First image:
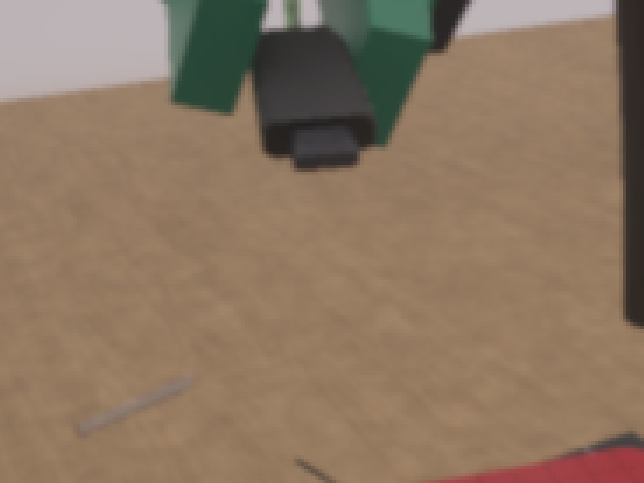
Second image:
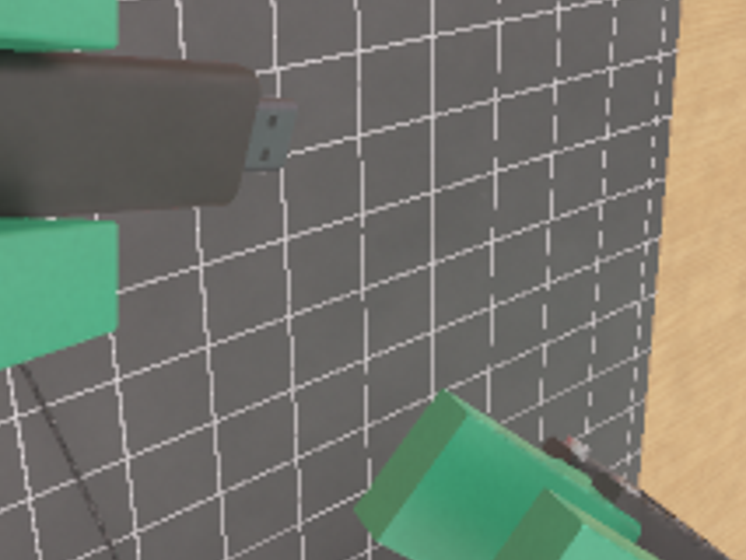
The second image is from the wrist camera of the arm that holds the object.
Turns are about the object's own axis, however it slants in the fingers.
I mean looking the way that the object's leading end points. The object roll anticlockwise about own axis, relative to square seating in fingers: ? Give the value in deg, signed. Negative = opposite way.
-19
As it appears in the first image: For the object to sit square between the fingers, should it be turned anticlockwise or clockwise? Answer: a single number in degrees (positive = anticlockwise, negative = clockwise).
-19
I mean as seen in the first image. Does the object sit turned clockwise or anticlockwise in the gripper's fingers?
anticlockwise
